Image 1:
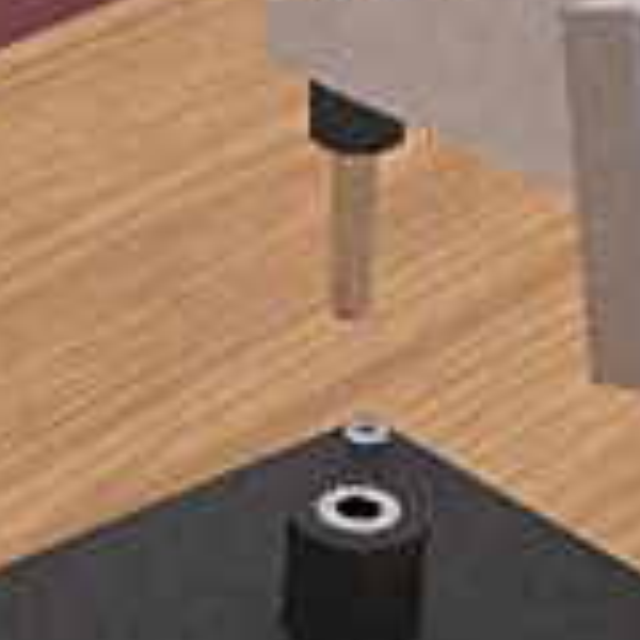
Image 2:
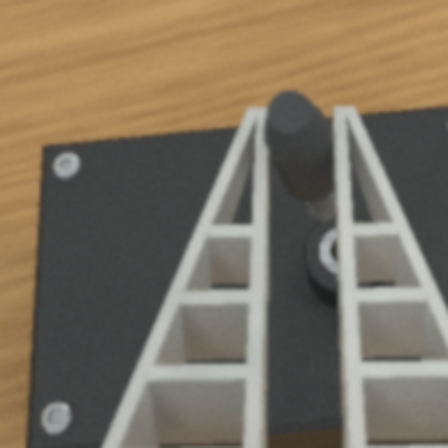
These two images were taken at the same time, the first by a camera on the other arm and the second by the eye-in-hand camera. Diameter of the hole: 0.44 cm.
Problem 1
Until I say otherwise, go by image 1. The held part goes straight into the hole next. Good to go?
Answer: No. Tilt the held part's top 3.6° farther from the camera, pivoting on its tip. Shift the held part 0.21 cm right and 0.13 cm farther from the camera. Then push it straight in.

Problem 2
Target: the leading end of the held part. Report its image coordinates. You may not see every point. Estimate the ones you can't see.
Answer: (349, 312)

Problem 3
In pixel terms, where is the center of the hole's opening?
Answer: (359, 509)

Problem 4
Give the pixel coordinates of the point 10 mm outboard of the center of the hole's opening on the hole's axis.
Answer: (365, 415)

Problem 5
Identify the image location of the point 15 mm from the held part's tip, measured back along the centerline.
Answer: (355, 163)

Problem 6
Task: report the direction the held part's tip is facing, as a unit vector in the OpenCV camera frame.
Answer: [0.03, 0.82, 0.57]

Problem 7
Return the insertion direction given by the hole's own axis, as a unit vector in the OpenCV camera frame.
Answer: [0.00, 0.86, 0.52]

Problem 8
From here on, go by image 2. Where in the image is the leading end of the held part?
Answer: (323, 209)

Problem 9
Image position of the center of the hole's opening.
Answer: (343, 250)

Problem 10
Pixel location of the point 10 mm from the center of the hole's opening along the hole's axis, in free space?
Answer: (341, 233)

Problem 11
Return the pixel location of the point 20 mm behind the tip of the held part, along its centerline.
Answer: (308, 168)

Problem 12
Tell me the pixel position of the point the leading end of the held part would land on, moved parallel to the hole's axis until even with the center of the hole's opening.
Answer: (328, 248)

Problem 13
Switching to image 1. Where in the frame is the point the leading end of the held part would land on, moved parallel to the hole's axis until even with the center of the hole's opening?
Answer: (335, 514)
